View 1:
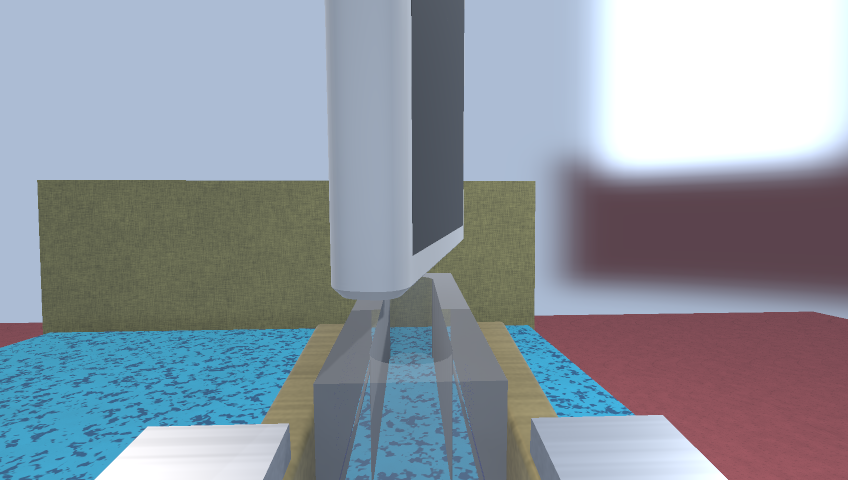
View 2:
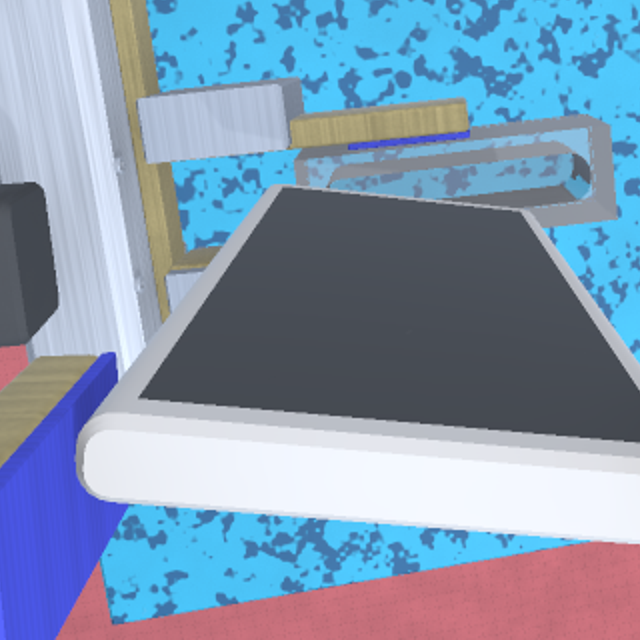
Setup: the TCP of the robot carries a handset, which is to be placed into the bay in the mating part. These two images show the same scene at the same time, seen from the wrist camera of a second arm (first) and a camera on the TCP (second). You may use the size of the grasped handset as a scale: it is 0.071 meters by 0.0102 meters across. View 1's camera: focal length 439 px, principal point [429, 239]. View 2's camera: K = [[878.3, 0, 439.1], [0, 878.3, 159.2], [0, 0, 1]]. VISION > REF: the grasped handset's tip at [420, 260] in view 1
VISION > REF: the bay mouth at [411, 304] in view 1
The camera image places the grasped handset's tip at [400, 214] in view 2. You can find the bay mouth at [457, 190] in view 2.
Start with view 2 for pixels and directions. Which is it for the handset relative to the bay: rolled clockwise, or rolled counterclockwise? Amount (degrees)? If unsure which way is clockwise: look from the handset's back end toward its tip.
clockwise, 13°

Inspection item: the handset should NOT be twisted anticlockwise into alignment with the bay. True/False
False

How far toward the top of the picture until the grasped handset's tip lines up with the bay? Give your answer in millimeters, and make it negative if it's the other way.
3.7

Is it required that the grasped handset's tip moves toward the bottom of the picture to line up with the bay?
no

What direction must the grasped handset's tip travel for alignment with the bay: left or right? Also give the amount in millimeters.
right, 15.9 mm

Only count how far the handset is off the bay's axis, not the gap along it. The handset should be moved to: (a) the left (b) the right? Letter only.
b

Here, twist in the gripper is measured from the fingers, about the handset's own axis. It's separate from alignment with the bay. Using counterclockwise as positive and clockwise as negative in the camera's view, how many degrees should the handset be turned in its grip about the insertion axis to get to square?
+8°

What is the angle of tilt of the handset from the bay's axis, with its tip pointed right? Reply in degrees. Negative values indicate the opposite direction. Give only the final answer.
0
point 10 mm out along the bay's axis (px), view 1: [410, 263]
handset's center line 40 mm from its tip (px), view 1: [420, 50]
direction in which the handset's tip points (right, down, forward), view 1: [0.00, 1.00, 0.10]
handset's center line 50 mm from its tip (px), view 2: [402, 266]
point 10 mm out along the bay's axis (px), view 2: [460, 197]
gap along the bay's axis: 13.0 mm
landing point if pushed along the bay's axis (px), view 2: [400, 204]
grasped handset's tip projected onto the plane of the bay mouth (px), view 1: [420, 324]

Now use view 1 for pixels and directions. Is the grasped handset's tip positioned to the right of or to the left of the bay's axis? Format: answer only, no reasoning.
right

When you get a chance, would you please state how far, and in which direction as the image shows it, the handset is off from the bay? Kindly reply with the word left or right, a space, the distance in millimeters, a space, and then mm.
right 2.1 mm
